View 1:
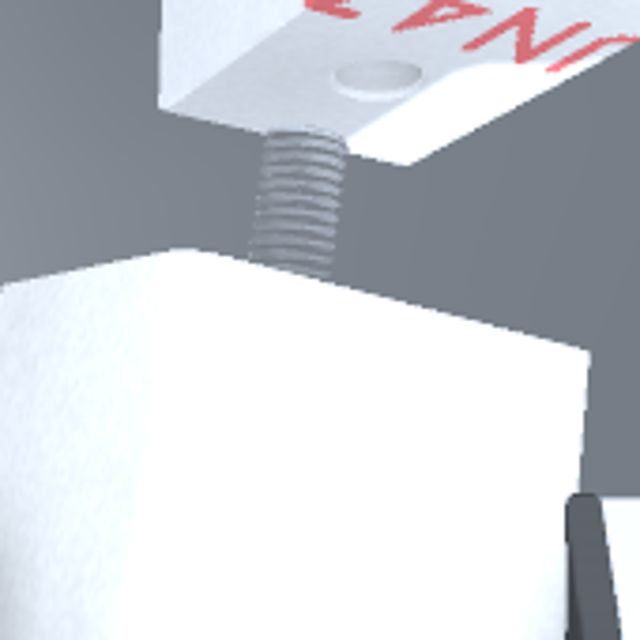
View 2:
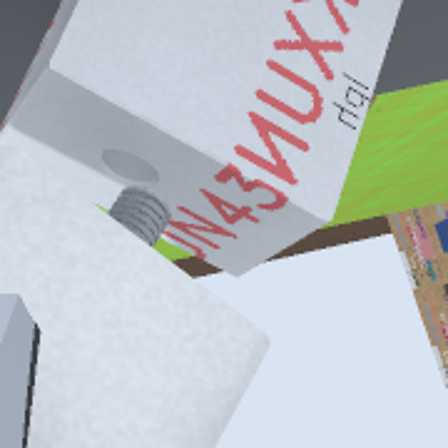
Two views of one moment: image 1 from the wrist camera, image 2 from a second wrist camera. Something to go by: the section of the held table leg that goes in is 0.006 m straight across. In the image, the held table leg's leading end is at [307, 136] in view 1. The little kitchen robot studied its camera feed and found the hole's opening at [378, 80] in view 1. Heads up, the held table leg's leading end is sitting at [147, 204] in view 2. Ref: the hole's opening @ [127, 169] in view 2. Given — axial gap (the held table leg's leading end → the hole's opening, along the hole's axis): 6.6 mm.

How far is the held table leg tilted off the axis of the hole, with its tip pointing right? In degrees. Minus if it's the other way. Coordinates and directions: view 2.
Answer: 10
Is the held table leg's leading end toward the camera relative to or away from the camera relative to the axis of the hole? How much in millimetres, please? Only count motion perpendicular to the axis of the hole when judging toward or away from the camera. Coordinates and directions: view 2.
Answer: Toward, 7.0 mm
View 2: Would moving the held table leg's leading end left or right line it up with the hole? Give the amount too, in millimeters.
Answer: Left, 3.4 mm
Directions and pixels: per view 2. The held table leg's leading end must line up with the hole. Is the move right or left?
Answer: Left
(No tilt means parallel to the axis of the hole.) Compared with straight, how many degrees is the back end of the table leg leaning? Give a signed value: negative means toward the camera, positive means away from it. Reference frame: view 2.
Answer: -6°
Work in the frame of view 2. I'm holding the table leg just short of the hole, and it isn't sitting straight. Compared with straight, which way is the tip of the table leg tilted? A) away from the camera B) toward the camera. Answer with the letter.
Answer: A
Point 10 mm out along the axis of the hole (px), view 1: [383, 209]
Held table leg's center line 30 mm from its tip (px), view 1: [241, 595]
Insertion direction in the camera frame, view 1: [0.00, -0.87, 0.49]
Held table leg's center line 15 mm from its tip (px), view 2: [75, 313]
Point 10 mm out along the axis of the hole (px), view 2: [96, 244]
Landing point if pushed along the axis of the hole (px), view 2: [168, 152]
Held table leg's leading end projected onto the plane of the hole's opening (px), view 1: [306, 49]
